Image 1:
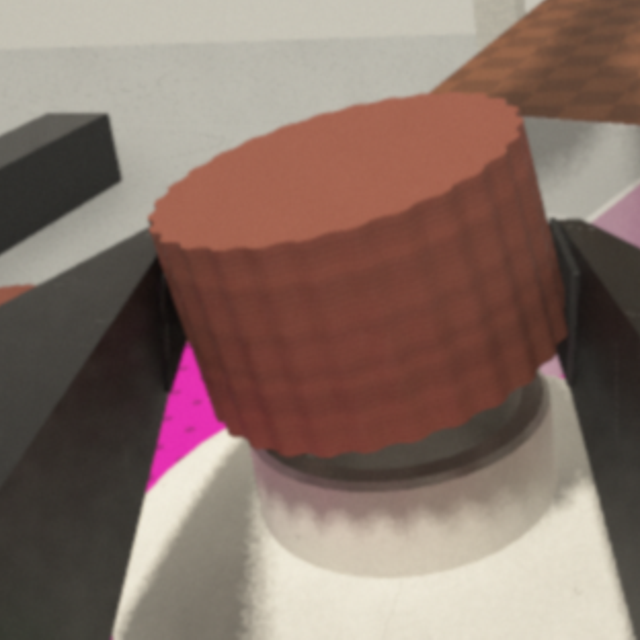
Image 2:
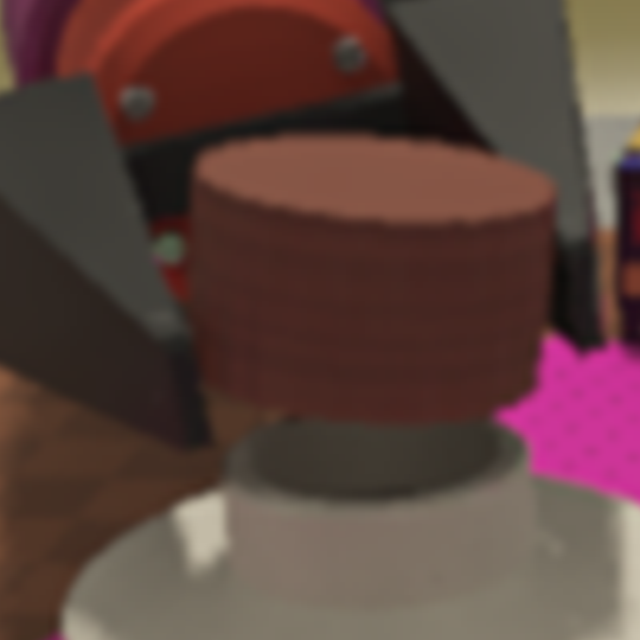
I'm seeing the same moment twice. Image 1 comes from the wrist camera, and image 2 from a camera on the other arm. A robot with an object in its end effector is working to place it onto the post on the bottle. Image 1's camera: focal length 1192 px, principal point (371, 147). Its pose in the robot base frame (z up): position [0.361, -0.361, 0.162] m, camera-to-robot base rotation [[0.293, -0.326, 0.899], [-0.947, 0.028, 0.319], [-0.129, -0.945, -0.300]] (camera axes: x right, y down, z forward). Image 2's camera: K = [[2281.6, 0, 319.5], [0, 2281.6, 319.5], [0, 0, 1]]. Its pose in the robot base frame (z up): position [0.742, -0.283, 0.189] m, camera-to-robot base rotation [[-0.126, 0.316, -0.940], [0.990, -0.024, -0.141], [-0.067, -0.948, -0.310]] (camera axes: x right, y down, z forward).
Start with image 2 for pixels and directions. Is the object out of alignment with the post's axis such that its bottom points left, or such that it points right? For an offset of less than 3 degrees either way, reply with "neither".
Left
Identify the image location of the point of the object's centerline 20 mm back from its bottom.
(374, 208)
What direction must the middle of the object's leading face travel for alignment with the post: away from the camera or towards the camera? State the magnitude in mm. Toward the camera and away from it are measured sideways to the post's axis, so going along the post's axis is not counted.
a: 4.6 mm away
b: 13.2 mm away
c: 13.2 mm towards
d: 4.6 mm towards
d
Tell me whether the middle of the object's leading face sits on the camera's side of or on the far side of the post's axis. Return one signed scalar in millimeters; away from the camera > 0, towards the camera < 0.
+4.6
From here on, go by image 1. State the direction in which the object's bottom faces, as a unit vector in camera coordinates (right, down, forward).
[0.26, 0.92, 0.30]
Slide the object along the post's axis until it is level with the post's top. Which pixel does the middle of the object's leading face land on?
(398, 417)
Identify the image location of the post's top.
(396, 397)
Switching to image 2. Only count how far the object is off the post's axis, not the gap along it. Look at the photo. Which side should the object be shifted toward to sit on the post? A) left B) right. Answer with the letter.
B
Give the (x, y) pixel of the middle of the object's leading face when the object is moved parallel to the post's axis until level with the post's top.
(367, 439)
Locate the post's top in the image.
(374, 452)
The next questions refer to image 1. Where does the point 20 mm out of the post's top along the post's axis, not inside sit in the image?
(376, 250)
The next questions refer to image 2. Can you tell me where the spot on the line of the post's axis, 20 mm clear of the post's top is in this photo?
(364, 295)
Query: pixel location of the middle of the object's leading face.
(362, 367)
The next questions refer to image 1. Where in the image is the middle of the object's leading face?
(388, 347)
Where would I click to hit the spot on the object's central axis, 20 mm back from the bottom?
(343, 194)
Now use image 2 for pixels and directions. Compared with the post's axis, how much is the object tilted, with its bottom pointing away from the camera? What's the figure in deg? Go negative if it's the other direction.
-2
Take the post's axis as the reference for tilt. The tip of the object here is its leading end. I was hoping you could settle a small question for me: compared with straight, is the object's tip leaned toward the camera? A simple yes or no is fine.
Yes
